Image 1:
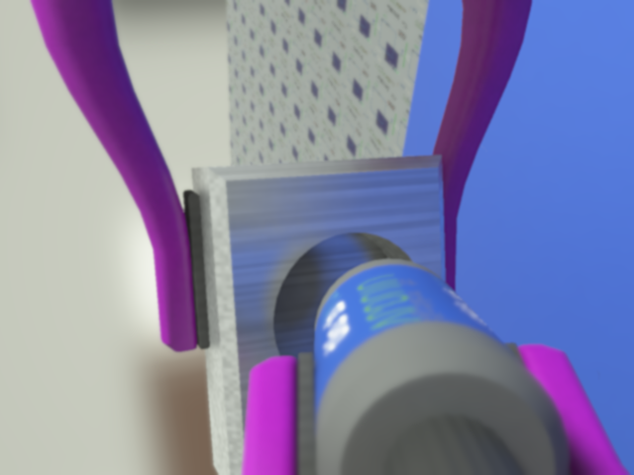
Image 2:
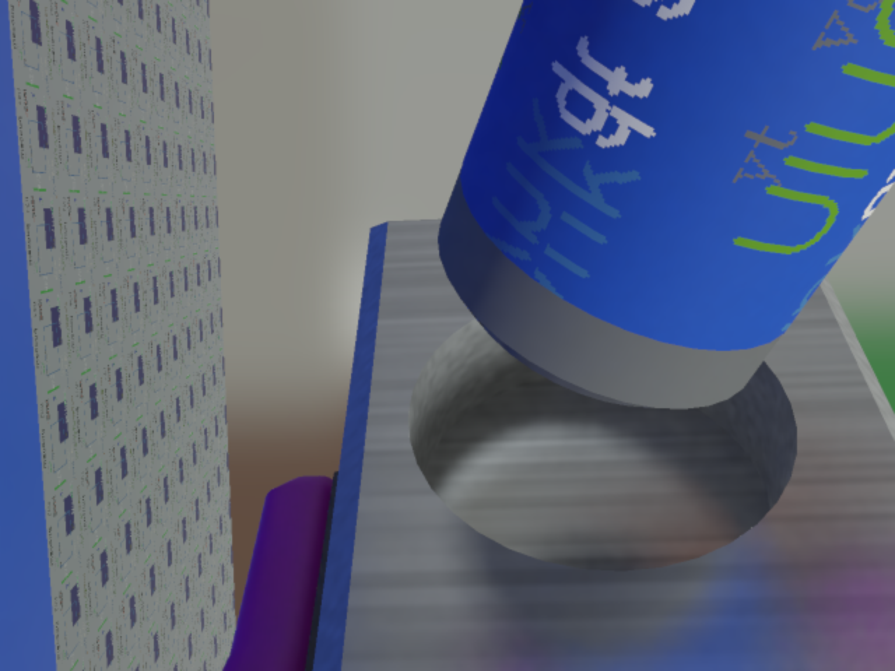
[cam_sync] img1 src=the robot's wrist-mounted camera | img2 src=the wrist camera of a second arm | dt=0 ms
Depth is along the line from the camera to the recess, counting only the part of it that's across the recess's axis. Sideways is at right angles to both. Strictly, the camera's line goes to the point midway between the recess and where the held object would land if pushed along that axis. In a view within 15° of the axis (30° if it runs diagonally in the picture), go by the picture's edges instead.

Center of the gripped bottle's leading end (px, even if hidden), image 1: (387, 328)
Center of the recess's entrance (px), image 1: (353, 316)
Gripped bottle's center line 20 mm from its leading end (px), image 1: (406, 373)
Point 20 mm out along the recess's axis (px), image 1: (412, 345)
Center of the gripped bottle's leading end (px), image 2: (588, 305)
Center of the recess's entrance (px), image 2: (597, 409)
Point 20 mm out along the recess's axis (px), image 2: (614, 180)
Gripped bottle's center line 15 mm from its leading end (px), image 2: (691, 113)
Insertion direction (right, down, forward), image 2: [0.06, 0.75, 0.66]
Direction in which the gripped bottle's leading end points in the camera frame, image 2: [-0.31, 0.73, 0.61]
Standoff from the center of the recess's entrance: 10.2 mm
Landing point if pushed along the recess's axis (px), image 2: (582, 409)
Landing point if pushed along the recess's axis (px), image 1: (360, 315)

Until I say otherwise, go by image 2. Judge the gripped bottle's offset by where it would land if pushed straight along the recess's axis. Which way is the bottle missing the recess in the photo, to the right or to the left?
It's missing it to the left.

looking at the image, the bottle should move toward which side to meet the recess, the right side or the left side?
the right side

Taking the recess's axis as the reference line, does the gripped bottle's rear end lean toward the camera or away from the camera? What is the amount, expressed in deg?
Away, 5 degrees

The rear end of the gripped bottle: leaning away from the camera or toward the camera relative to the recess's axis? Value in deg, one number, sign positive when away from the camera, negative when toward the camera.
+5

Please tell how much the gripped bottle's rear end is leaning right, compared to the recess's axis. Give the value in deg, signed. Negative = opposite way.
+21

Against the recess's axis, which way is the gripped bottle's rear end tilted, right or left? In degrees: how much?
Right, 21 degrees
